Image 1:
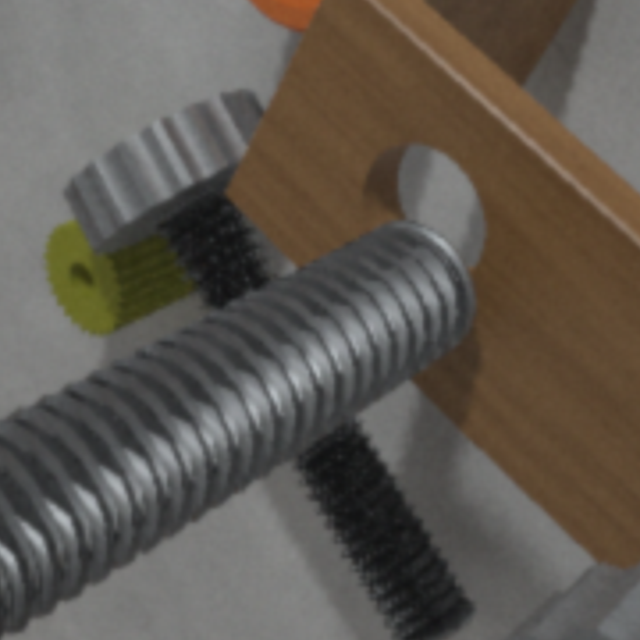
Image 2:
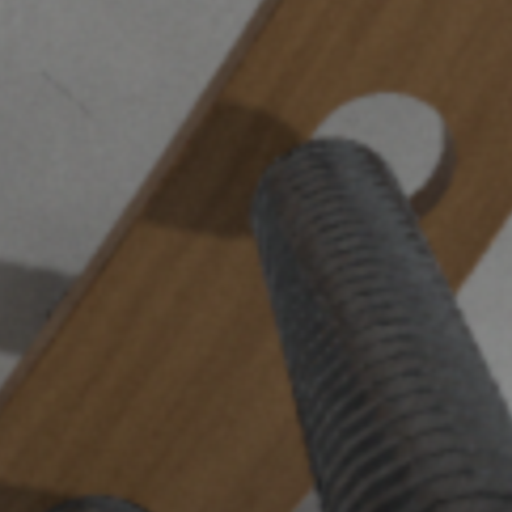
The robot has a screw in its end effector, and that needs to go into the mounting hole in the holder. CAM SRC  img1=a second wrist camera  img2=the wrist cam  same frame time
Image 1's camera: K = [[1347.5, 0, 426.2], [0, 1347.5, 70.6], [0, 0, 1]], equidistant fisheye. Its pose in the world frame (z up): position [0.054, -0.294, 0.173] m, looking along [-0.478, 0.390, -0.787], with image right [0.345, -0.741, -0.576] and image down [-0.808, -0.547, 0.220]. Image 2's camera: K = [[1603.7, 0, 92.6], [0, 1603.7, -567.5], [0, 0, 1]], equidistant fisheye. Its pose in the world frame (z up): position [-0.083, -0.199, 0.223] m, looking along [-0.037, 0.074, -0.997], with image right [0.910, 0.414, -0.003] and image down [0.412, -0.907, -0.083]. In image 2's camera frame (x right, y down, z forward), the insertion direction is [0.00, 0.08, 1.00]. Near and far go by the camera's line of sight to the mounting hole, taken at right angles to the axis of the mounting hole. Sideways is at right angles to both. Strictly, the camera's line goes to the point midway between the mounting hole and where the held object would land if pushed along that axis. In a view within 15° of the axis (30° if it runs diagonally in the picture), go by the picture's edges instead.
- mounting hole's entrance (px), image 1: (421, 215)
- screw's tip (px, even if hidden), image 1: (419, 286)
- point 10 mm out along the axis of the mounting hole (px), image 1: (366, 244)
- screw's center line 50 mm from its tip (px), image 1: (70, 488)
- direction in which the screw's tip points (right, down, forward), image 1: [0.57, -0.22, 0.79]
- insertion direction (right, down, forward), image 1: [0.58, -0.22, 0.79]
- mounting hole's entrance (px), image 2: (380, 164)
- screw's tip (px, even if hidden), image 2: (325, 202)
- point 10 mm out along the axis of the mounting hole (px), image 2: (397, 199)
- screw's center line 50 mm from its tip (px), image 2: (412, 448)
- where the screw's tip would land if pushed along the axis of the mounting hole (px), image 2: (320, 188)
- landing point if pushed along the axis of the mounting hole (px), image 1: (440, 274)

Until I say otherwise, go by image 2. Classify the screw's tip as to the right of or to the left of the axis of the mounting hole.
left

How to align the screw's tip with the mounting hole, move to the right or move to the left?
right
